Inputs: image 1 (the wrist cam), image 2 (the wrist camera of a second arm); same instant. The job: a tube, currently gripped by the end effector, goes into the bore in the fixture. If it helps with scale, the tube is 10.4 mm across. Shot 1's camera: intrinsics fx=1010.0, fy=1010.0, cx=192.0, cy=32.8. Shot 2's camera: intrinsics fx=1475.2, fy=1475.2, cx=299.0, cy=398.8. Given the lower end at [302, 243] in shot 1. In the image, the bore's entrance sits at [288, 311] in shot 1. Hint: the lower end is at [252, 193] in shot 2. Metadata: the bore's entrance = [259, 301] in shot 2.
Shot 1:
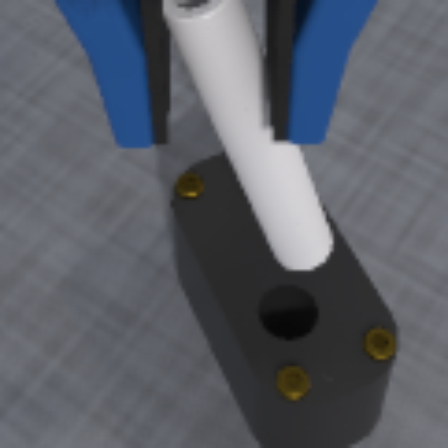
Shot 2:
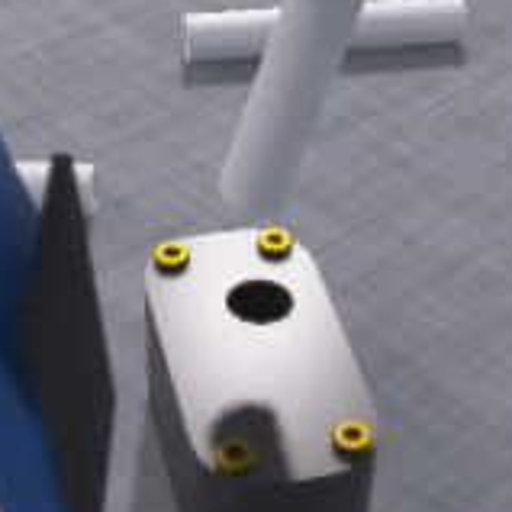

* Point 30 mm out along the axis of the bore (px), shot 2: [266, 148]
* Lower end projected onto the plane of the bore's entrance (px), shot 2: [248, 304]
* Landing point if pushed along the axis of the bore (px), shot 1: [296, 306]
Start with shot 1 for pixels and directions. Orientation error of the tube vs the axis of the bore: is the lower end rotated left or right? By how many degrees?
Right, 14.4 deg
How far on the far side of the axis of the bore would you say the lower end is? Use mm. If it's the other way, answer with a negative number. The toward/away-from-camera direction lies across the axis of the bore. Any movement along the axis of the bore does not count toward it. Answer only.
1.3
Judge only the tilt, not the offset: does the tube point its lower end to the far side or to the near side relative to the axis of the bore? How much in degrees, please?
Far side, 3.4 deg
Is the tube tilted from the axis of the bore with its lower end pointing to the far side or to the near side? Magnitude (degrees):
Far side, 3.4 deg
